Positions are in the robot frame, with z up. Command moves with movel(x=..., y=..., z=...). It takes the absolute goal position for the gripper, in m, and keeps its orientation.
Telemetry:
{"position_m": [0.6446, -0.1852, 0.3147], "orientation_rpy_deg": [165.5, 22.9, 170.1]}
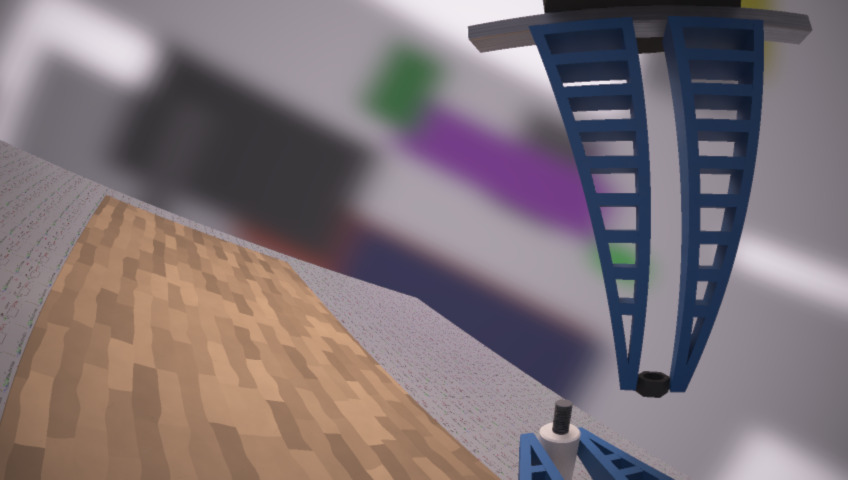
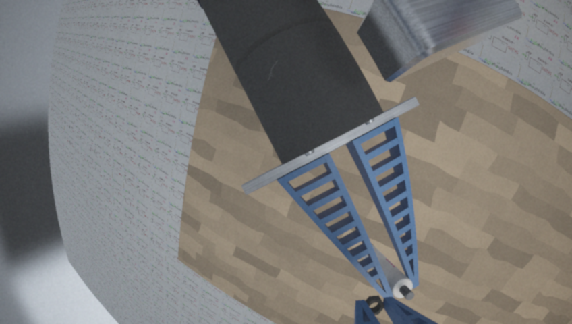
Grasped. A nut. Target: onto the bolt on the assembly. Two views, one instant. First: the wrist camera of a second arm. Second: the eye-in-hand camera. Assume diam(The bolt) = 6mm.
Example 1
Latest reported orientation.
[165.5, 22.9, 170.1]
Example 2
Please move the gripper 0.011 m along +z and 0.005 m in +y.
movel(x=0.6446, y=-0.1802, z=0.3257)
